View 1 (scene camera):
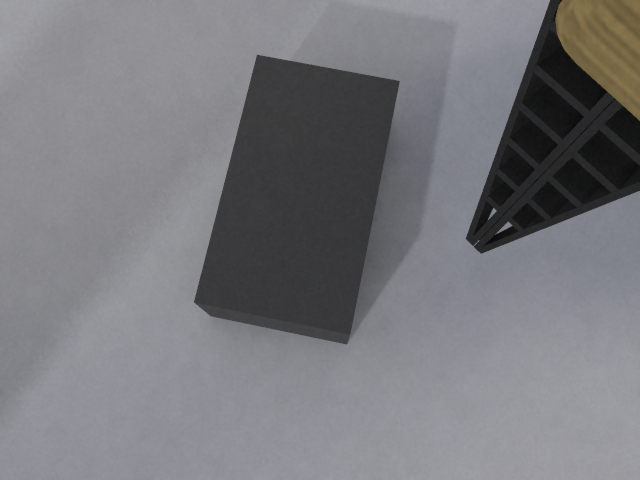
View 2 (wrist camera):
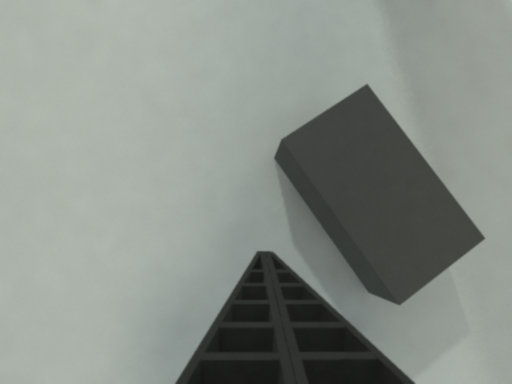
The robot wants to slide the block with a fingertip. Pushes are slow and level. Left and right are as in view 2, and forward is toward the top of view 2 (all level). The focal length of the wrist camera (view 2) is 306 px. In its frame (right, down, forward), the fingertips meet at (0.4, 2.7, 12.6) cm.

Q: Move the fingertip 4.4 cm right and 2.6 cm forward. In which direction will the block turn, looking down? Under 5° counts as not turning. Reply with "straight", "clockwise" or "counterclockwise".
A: straight

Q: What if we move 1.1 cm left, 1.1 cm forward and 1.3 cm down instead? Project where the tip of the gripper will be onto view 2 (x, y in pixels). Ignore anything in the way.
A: (237, 232)

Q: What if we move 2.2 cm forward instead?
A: (264, 205)
